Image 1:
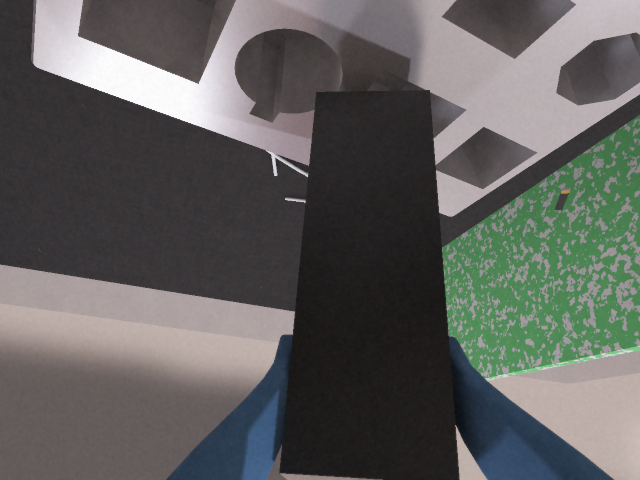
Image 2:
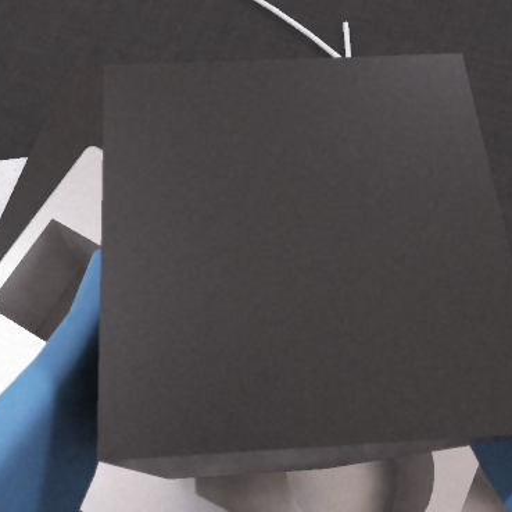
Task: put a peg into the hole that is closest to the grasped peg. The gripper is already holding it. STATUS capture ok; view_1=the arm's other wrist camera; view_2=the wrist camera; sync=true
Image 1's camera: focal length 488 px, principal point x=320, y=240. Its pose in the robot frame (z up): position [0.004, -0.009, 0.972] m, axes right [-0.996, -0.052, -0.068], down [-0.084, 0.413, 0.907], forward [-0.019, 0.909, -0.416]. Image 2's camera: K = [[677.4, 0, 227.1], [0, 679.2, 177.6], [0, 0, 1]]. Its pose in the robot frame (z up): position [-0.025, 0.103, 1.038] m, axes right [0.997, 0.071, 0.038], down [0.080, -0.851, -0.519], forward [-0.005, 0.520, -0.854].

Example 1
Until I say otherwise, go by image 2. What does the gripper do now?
Tilt the peg's tail end 2.3 deg to the left and 2.1 deg toward the top of the picture, pivoting on its tip. Turn it 33.6 deg clockwise, as seen from its tail end. Move the peg 1.14 cm to the left and 0.86 cm toward the top of the picture. Then slide it straight in.
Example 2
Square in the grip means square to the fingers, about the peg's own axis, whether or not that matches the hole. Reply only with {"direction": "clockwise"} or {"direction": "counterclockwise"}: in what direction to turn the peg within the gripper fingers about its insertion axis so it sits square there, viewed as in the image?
{"direction": "clockwise"}
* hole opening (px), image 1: x=395, y=122
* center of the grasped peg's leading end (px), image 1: x=371, y=131
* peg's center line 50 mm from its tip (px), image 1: x=370, y=236
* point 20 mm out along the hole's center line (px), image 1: x=398, y=159
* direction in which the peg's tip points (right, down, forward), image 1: [0.06, -0.85, 0.52]
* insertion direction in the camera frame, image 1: [0.02, -0.87, 0.49]
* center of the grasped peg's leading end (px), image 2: x=241, y=391
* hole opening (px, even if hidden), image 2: x=202, y=369
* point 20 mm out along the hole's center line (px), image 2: x=199, y=354
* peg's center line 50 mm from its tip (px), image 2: x=253, y=360
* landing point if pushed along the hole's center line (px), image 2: x=241, y=399
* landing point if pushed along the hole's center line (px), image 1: x=370, y=107
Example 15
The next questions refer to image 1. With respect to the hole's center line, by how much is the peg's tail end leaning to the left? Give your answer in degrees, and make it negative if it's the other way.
2.0
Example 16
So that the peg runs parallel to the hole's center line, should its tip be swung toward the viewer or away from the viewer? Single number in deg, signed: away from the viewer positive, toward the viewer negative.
-2.3
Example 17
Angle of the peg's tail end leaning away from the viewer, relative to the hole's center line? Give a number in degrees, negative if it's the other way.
-2.3
